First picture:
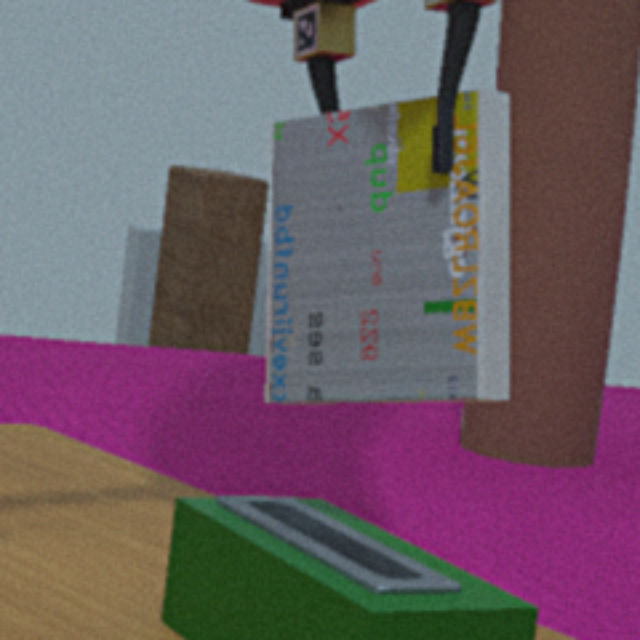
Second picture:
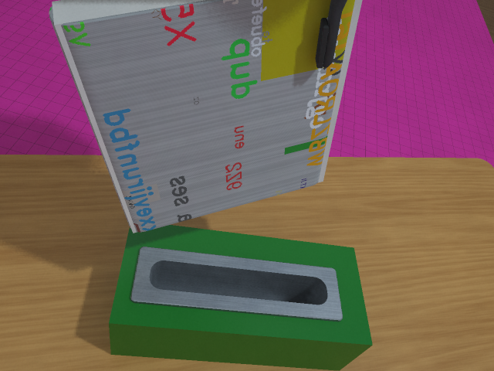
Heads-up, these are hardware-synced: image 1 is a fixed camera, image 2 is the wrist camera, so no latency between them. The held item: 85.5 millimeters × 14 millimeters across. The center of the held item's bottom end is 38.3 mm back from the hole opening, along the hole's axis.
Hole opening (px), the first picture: [330, 537]
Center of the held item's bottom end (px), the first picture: [380, 401]
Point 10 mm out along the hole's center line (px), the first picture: [334, 504]
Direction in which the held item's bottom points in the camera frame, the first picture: [-0.02, 1.00, -0.10]
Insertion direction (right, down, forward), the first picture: [-0.12, 0.99, 0.10]
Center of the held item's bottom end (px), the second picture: [227, 195]
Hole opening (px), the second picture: [241, 282]
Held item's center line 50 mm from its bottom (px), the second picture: [222, 104]
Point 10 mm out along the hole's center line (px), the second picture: [246, 272]
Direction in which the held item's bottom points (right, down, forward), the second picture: [0.00, 0.64, 0.77]
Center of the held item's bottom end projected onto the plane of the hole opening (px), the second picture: [213, 242]
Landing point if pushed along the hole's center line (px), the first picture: [364, 524]
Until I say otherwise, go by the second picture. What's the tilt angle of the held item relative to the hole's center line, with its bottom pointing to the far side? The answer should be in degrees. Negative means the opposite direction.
+4
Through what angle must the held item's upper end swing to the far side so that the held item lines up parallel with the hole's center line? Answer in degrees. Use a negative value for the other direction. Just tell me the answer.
+4
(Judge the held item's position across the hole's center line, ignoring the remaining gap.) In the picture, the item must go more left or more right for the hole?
More right
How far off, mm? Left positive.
20.0 mm
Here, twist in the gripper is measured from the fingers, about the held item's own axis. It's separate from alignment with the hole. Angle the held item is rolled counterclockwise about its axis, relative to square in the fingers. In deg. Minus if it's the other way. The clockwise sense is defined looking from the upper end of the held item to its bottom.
+19
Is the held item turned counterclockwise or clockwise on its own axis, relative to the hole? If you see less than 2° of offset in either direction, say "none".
Counterclockwise
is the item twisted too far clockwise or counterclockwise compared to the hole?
counterclockwise
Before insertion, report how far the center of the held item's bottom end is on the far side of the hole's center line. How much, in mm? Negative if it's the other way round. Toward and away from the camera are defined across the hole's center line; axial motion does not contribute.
+15.5
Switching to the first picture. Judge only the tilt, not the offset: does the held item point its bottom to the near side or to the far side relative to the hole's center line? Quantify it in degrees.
Near side, 11°
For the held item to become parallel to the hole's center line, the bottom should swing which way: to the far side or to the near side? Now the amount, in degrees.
Far side, 11°
